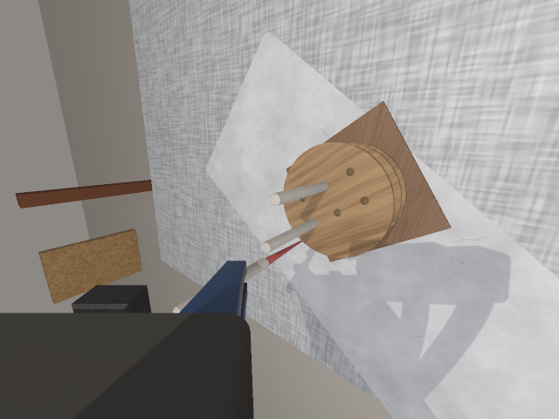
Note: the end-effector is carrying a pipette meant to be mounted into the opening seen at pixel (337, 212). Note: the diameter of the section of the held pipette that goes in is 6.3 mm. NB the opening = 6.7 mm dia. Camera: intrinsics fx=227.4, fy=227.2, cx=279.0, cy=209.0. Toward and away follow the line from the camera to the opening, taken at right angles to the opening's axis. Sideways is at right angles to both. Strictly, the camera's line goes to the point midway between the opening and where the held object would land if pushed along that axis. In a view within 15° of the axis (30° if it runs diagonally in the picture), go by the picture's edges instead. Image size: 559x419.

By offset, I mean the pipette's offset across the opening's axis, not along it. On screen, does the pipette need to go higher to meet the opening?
Yes
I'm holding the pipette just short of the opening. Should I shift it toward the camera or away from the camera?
I should shift it toward the camera.
